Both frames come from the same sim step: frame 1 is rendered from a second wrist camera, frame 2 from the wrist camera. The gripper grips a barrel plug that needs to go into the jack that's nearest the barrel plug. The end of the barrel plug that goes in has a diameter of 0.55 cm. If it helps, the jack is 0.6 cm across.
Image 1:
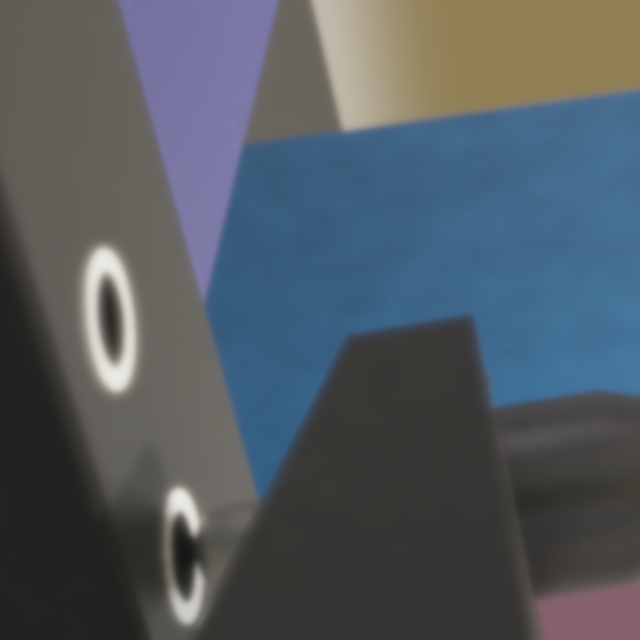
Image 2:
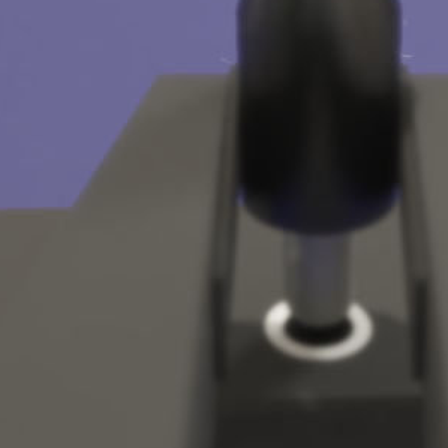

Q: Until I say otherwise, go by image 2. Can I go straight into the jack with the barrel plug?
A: Yes. It's lined up and straight, so slide it straight in.
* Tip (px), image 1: (203, 552)
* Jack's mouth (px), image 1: (183, 555)
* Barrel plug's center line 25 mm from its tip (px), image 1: (586, 490)
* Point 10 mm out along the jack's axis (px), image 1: (335, 538)
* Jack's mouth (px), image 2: (318, 327)
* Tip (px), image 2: (319, 312)
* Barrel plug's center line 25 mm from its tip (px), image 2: (319, 30)
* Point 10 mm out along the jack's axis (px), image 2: (321, 223)
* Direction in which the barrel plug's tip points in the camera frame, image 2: [0.00, 0.88, 0.47]
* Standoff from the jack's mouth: 1.3 mm
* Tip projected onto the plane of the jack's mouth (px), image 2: (318, 325)
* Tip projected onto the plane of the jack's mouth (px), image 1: (183, 554)
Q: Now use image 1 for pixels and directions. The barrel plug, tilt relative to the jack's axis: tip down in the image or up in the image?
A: Down
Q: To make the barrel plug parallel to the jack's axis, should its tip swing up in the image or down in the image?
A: Up
